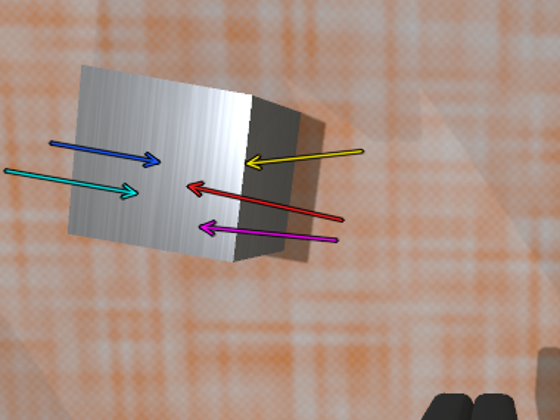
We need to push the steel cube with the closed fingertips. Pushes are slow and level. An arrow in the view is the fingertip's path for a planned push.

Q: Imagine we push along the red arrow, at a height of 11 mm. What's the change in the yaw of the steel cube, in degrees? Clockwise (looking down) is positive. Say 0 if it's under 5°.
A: 29
